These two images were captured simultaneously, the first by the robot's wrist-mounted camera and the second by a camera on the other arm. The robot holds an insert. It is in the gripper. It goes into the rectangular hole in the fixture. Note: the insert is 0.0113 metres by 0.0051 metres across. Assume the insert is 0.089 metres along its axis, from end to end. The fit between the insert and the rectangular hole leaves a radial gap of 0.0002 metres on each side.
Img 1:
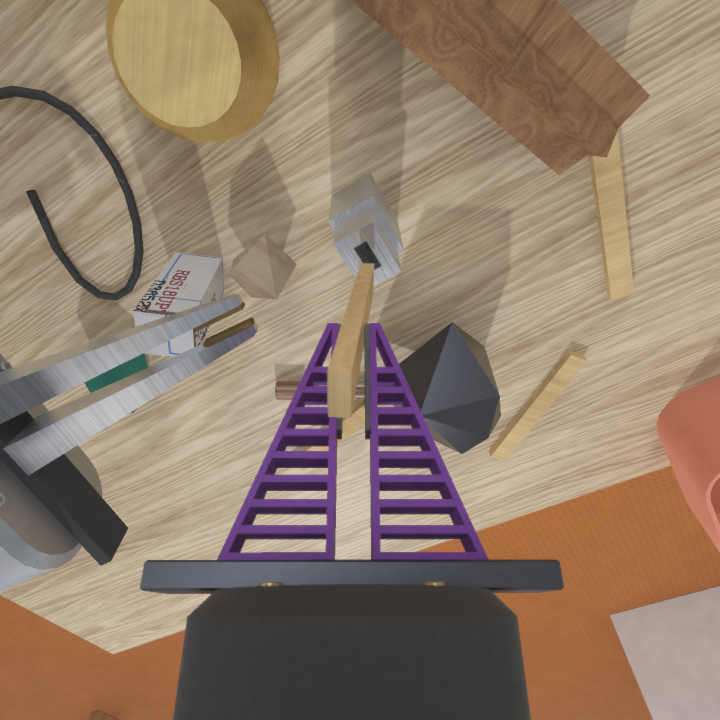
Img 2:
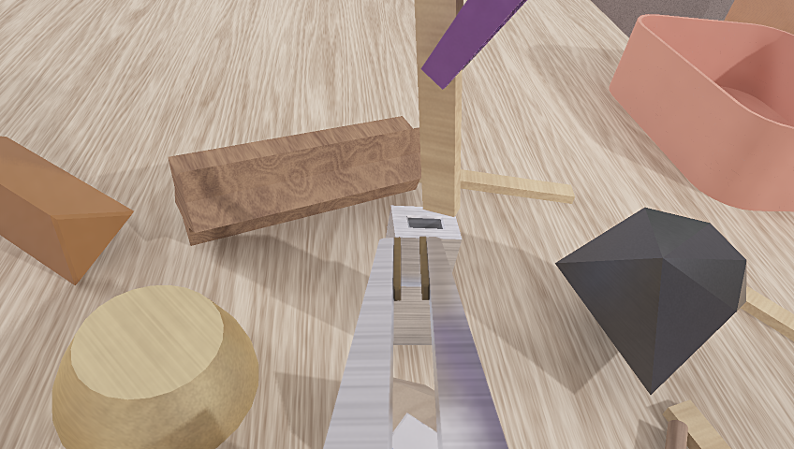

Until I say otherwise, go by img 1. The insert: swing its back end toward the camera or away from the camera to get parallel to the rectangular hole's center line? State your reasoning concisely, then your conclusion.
Leading end at [367, 278]
50 mm back along its center line: [355, 328]
If it were straight, that would be at [370, 355]
The difference has a component of 26.2 px toward the camera
At about 2.89 px/mm, that's 26.2 / 2.89 = 9.1 mm
Its back end leans asin(9.1 / 50) = 10° that way, so its leading end points away from the camera
Final answer: Away

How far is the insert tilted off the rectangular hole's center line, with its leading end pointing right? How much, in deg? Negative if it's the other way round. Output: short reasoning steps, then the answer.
Leading end at [367, 278]
50 mm back along its center line: [355, 328]
If it were straight, that would be at [370, 355]
The difference has a component of 13.7 px left
At about 3.47 px/mm, that's 13.7 / 3.47 = 3.9 mm
Its back end leans asin(3.9 / 50) = 4° that way, so its leading end points right
Final answer: 4

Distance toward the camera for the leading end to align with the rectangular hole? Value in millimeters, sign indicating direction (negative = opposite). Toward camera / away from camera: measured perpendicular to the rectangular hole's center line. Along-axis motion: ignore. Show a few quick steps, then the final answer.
Img 1: leading end at [367, 278], rectangular hole at [367, 258]
Img 2: leading end at [441, 208], rectangular hole at [425, 222]
Let g be the gap along the axis, d the offset away from img 1's camera, and s the offset to the right in img 1
s ≈ -0.7 mm
In img 1 it looks 7.4 mm out along the axis: 0.41 g + 0.91 d = 7.4
In img 2 it looks 5.5 mm out along the axis: 0.77 g - 0.13 d + 0.62 s = 5.5
Solving: g = 8.4 mm, d = 4.3 mm
Final answer: 4.3

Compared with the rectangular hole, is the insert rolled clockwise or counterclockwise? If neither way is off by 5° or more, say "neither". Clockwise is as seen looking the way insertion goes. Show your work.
Across its leading end, its midline runs from [360, 278] to [373, 278]
Matched to the rectangular hole, that would run from [361, 281] to [372, 275]
So it's rolled about 31° clockwise
Final answer: Clockwise

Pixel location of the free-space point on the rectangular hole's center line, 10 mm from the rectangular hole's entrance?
[368, 269]

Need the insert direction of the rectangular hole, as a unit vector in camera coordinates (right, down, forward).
[-0.01, -0.58, 0.81]

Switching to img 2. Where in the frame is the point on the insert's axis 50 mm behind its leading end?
[439, 68]

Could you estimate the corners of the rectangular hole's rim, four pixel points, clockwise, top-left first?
[408, 216], [440, 217], [443, 227], [410, 226]

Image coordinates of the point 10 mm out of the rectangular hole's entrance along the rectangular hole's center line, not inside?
[430, 199]

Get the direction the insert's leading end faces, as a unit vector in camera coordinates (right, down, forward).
[0.06, 0.76, 0.65]

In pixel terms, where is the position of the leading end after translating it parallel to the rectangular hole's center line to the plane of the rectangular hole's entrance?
[436, 227]

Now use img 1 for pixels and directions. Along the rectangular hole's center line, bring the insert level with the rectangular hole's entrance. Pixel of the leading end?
[366, 268]

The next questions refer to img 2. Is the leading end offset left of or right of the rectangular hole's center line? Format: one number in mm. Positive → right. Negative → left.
4.2

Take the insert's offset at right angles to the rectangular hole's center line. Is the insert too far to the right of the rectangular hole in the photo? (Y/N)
Y
